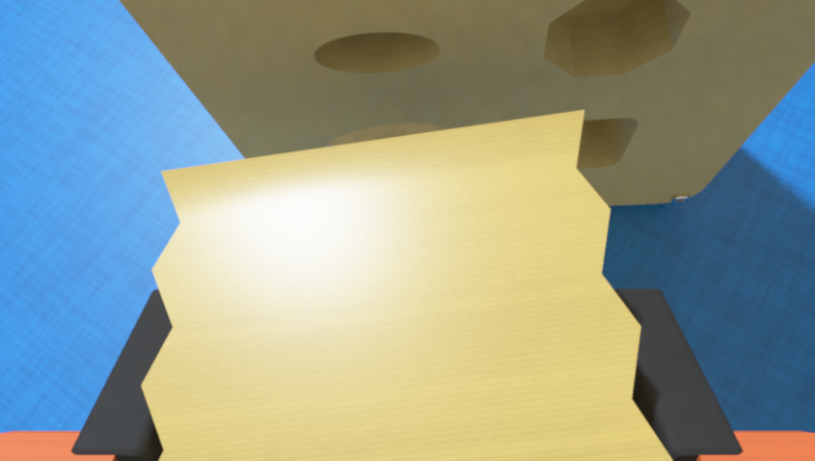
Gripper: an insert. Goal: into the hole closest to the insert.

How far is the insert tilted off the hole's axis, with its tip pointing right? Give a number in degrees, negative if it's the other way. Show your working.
Tip at (386, 142)
50 mm back along its center line: (412, 422)
If it were straight, that would be at (384, 425)
The difference has a component of 27.3 px right
At about 6.51 px/mm, that's 27.3 / 6.51 = 4.2 mm
Its tail end leans asin(4.2 / 50) = 5° that way, so its tip points left
Final answer: -5

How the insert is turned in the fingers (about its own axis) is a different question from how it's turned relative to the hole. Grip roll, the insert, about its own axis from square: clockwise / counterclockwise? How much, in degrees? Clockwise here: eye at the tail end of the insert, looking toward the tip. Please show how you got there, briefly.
Across its tip, its midline runs from (326, 150) to (447, 133)
Square in the fingers, that would run from (325, 146) to (447, 137)
So it's rolled about 7° counterclockwise
Final answer: counterclockwise, 7°

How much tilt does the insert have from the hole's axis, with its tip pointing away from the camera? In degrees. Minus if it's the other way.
4

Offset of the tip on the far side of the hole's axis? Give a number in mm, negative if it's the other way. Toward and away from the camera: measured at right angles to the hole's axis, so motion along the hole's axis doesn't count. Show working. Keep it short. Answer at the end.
Tip at (386, 142), hole at (376, 53)
Gap along the axis ≈ 21.3 mm
Pushed straight in, it lands at (387, 47)
Its miss has a component of 7.0 px towards the camera
Scale that way ≈ 3.16 px/mm
Offset = 7.0 / 3.16 = 2.2 mm
Final answer: -2.2
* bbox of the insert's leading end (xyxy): [325, 123, 448, 159]
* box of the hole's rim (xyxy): [313, 32, 439, 73]
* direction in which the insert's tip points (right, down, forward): [-0.09, -0.91, 0.41]
